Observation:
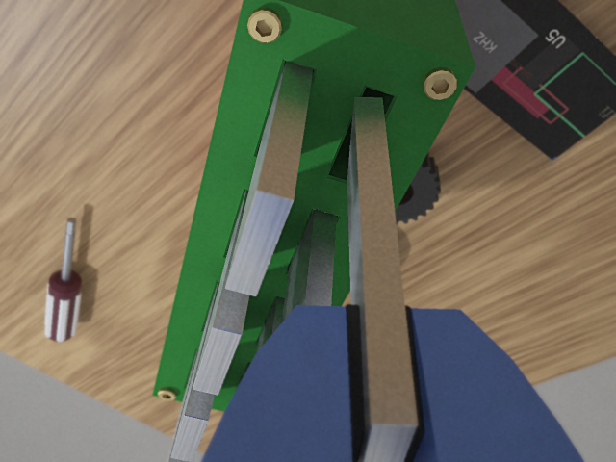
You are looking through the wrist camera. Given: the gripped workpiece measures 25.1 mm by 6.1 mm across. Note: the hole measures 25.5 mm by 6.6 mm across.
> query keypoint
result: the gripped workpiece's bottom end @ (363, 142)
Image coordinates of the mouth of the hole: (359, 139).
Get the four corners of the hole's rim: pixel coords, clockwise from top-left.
(366, 88), (394, 97), (353, 183), (328, 176)
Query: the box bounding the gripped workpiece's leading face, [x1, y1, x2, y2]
[347, 96, 382, 182]
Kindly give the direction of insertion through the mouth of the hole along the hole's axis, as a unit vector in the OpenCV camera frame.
[0.08, -0.68, 0.73]
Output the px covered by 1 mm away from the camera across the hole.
3.6
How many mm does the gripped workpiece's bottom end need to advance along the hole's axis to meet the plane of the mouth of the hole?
1.5 mm
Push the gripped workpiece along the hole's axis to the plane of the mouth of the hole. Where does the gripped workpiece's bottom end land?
(363, 138)
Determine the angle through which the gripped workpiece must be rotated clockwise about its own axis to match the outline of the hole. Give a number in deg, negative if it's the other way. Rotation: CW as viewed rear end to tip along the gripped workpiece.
17
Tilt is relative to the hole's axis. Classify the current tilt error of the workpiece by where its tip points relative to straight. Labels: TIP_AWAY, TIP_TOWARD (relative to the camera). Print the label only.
TIP_TOWARD
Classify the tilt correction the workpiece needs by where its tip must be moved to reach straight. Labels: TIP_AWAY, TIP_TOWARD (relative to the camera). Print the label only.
TIP_AWAY
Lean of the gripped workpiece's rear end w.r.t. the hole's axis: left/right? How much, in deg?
Right, 3 degrees
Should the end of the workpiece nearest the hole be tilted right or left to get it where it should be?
right
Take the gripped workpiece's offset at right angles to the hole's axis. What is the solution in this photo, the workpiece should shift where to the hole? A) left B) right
A
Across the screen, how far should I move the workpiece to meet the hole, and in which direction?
1.0 mm to the left
